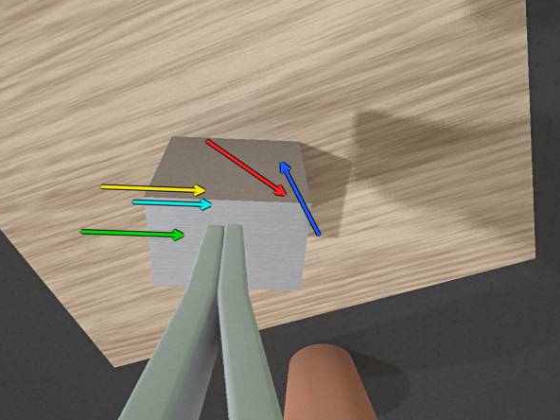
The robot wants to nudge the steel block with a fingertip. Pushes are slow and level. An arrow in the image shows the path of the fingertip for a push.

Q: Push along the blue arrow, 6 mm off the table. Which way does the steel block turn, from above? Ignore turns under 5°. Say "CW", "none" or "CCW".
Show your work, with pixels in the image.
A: The push goes from (318, 234) to (282, 163).
In the image, it goes mostly up.
The center of mass is at (231, 208). Projected to the push's height, it's at (234, 182).
The push's line passes right of the center of mass.
Pushing up, right of the center of mass, turns it counterclockwise.
Answer: CCW
